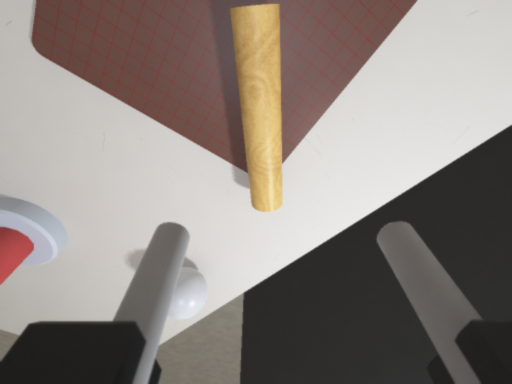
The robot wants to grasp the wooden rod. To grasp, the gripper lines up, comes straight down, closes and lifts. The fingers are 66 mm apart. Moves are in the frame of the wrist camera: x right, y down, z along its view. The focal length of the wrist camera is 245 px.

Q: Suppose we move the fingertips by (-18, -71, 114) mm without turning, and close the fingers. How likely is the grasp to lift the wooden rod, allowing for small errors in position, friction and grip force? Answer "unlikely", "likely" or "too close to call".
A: too close to call

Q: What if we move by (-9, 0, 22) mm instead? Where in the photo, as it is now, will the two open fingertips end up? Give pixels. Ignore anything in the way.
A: (183, 224) and (331, 223)

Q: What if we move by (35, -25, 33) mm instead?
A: (280, 171) and (415, 170)

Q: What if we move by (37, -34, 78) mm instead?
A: (276, 163) and (374, 163)

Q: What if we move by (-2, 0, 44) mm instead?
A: (209, 218) and (332, 218)

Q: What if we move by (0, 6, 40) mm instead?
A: (211, 231) and (338, 230)

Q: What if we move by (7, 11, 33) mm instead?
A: (222, 243) and (357, 243)

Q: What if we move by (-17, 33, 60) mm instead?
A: (189, 270) and (299, 270)

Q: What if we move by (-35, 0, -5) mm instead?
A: (83, 233) and (280, 232)
